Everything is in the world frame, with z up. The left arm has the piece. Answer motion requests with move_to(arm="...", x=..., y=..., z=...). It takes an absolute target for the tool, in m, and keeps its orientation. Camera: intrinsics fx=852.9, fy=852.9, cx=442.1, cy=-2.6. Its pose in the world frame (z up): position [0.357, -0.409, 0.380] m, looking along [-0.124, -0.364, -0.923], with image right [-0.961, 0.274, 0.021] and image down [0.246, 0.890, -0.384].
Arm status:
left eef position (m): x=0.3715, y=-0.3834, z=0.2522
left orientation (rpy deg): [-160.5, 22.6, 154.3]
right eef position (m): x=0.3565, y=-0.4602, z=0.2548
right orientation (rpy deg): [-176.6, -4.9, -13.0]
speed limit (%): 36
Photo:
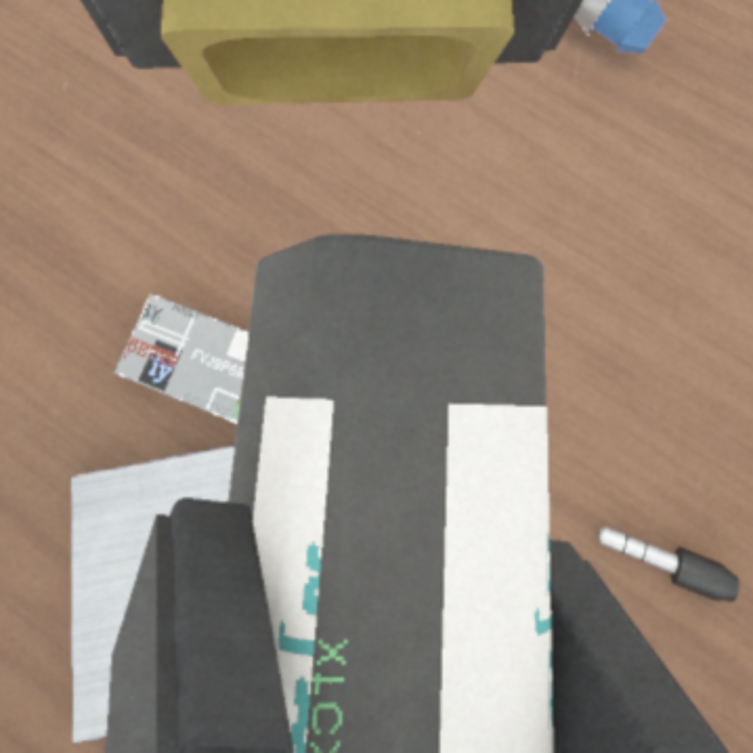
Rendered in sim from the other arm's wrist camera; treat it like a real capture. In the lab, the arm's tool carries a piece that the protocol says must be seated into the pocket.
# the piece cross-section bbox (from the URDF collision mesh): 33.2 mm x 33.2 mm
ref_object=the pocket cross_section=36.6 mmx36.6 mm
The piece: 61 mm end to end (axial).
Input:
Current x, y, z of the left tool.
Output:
x=0.3715, y=-0.3834, z=0.2522
